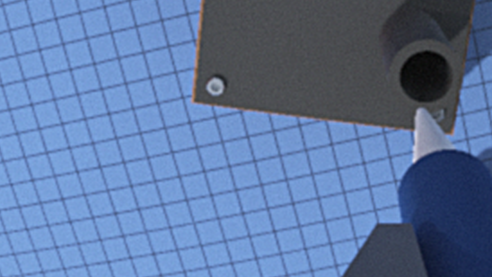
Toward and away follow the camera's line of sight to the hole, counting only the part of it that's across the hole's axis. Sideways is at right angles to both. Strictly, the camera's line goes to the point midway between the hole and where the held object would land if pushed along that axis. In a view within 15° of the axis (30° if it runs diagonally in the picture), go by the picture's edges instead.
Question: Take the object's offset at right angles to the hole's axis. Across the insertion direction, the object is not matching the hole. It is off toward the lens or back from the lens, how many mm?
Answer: Back from the lens, 1.8 mm.
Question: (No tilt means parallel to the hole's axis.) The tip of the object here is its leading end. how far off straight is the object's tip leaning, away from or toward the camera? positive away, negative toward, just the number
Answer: -2°
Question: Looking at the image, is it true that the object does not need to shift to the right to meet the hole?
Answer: No
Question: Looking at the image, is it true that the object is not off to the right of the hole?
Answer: Yes
